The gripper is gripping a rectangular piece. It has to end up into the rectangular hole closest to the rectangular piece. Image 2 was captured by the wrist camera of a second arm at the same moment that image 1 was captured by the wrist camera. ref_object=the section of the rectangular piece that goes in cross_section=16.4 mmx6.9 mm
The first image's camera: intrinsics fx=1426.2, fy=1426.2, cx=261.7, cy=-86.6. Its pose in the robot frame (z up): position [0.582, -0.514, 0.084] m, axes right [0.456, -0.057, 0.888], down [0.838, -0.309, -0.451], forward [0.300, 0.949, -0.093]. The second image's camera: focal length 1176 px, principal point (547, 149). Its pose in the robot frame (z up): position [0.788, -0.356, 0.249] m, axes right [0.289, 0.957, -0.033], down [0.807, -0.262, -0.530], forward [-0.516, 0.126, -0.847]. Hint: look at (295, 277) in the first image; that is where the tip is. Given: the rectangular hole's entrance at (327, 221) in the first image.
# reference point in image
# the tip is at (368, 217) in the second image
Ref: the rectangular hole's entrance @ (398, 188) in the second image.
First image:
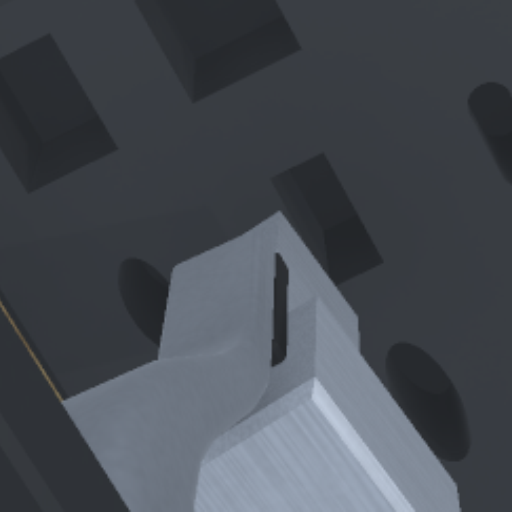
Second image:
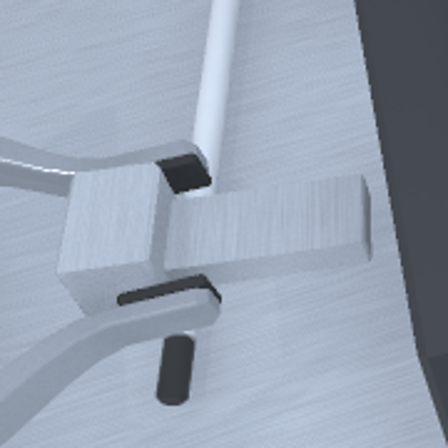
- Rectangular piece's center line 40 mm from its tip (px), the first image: (285, 461)
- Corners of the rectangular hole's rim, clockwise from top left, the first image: (269, 178), (323, 152), (384, 262), (331, 288)
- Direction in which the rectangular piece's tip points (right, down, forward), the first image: [0.05, -0.18, 0.98]
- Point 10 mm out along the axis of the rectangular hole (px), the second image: (346, 199)
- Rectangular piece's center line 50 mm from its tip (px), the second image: (109, 254)
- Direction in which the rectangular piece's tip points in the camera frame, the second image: [0.99, -0.14, 0.01]
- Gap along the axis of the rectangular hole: 7.0 mm
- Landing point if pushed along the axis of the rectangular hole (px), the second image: (403, 209)
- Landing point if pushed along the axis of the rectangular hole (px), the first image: (293, 249)
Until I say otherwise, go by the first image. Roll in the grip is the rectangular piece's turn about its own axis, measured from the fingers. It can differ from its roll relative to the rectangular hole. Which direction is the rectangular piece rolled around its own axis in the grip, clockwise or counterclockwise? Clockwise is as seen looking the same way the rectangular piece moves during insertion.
Counterclockwise
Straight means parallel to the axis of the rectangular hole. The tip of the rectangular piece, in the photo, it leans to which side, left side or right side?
right
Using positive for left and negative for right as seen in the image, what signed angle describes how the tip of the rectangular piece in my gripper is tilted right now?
-4°
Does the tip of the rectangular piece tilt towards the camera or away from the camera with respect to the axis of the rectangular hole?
Away
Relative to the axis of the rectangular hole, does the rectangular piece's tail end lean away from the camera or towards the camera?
Towards
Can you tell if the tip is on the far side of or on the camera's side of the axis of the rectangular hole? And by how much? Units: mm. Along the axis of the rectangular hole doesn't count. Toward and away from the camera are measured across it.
Far side, 3.3 mm
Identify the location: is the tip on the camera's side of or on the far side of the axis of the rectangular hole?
Far side
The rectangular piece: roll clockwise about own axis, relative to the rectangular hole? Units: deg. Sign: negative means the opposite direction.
-8
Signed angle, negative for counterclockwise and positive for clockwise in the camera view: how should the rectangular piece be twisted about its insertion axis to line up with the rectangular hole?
8°
